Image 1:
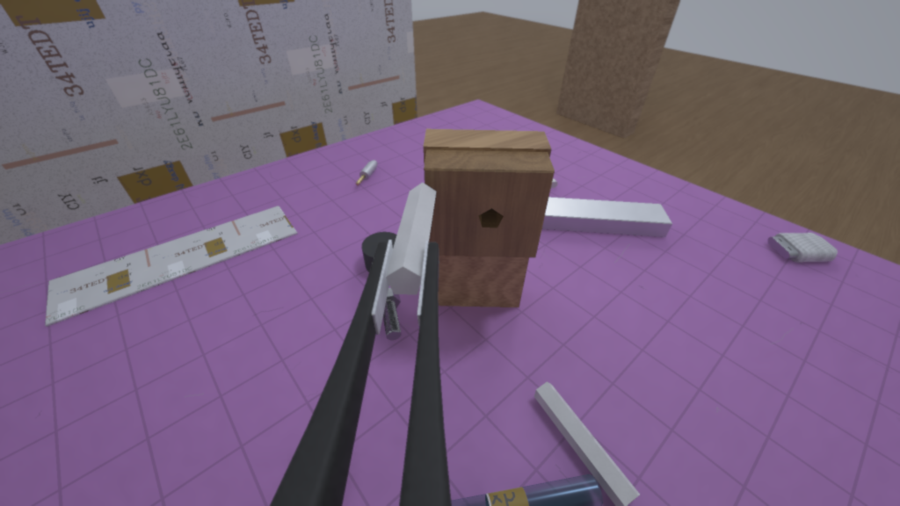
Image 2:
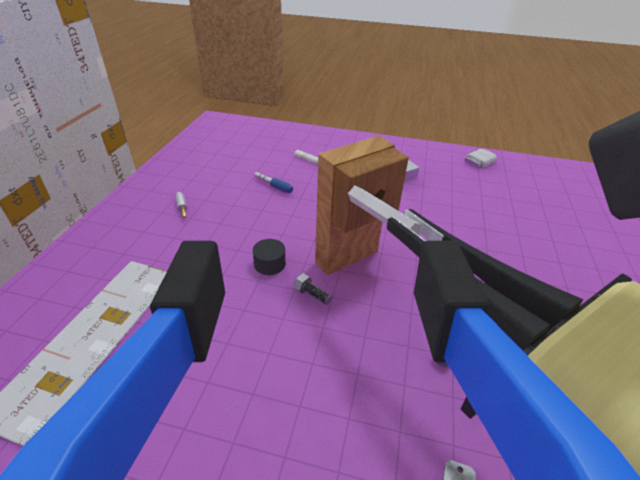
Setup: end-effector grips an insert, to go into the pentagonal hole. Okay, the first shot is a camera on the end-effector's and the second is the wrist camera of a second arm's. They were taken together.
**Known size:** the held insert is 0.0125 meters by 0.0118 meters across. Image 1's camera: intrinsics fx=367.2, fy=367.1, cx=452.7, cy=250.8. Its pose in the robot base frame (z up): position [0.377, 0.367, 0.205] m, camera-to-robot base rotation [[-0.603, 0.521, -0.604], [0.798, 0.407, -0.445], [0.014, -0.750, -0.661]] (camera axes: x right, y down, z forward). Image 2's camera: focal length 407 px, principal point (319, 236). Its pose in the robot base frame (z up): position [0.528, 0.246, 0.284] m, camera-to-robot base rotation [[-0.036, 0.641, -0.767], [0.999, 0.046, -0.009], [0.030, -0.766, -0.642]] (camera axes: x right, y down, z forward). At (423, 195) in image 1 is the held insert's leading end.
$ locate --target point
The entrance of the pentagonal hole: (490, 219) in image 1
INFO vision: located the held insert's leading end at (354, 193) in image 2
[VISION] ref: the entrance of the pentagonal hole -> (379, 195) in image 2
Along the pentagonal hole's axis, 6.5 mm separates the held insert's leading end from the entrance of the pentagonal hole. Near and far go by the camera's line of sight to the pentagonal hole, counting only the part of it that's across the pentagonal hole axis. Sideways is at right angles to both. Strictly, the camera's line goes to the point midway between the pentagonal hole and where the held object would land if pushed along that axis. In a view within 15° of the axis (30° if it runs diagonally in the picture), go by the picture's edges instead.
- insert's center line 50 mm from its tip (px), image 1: (409, 257)
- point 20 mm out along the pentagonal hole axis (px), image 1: (493, 244)
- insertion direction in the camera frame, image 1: [0.02, -0.66, 0.75]
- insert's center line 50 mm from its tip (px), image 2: (399, 221)
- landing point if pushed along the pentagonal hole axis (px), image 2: (349, 189)
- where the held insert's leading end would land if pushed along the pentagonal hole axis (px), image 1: (424, 187)

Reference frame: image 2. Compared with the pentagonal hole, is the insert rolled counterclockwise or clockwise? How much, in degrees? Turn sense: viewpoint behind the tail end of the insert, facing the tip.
counterclockwise, 1°

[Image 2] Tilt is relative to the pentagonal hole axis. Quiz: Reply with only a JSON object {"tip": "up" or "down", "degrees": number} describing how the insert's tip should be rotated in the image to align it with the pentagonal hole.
{"tip": "up", "degrees": 4}

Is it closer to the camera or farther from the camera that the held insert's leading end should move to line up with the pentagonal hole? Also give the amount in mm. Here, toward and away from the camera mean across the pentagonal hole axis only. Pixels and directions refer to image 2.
farther, 37 mm

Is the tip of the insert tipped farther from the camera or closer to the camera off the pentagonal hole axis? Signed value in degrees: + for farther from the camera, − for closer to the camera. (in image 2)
5

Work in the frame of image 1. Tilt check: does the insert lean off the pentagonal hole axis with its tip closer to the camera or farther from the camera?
farther

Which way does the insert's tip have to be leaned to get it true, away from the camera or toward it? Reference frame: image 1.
Toward
